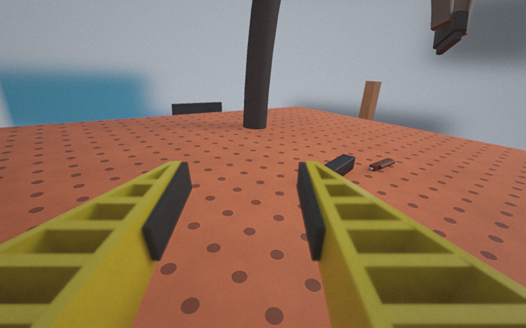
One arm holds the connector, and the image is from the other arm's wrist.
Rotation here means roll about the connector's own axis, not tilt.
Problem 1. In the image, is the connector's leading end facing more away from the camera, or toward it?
Toward
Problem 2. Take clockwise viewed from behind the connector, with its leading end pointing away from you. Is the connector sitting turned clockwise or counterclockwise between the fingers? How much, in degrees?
28.1° clockwise
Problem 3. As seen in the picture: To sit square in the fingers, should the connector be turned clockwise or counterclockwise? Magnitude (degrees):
28.1° clockwise
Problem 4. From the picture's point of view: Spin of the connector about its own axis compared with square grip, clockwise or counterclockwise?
Counterclockwise
